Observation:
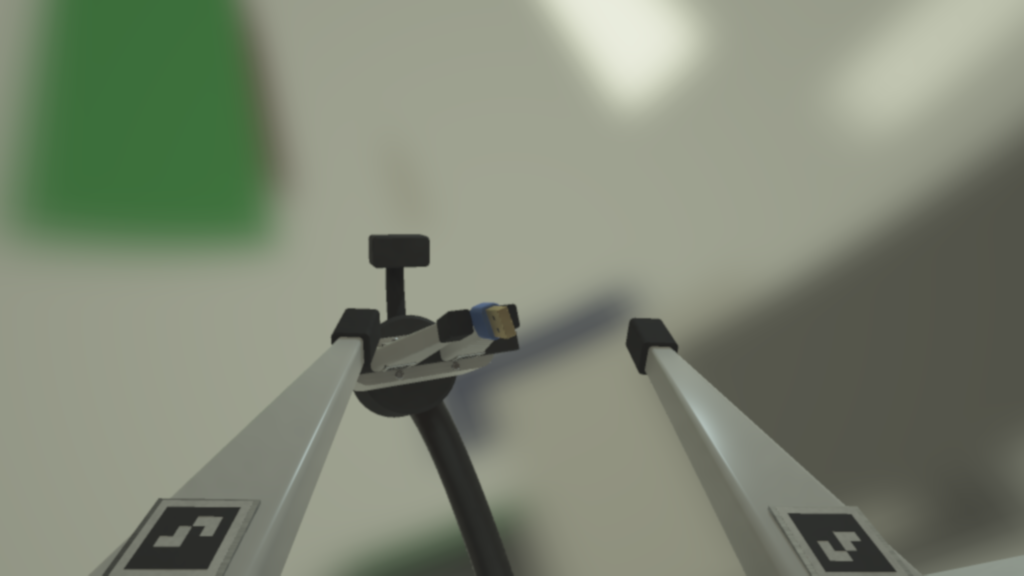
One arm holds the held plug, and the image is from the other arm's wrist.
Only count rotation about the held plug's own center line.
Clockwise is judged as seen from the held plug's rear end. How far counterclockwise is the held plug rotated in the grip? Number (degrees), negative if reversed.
-16
